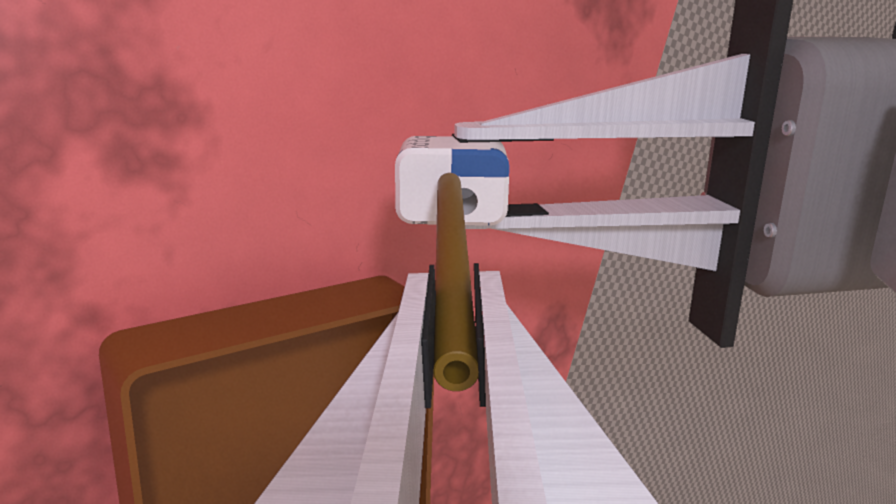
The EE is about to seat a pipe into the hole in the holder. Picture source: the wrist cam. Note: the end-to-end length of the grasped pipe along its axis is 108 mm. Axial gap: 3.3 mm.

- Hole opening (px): (463, 201)
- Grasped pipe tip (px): (449, 184)
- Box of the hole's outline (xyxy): [449, 187, 477, 215]
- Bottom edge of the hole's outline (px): (463, 215)
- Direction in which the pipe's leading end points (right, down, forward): [-0.01, -0.36, 0.93]
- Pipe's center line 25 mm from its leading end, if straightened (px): (448, 207)
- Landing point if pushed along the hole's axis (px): (449, 181)
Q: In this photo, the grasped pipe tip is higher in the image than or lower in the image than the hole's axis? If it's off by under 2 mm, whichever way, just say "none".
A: Higher
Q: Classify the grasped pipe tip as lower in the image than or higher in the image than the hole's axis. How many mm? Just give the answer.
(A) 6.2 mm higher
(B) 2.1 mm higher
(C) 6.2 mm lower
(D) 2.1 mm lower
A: A
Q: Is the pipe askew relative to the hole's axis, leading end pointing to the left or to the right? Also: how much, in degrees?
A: 1° left
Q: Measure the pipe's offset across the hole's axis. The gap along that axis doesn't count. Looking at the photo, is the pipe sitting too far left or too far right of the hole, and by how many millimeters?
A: Too far left, 4.3 mm
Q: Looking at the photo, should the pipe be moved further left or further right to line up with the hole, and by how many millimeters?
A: Further right, 4.3 mm
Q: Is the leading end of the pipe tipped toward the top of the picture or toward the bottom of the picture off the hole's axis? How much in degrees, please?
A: 1° up
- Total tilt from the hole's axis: 2°
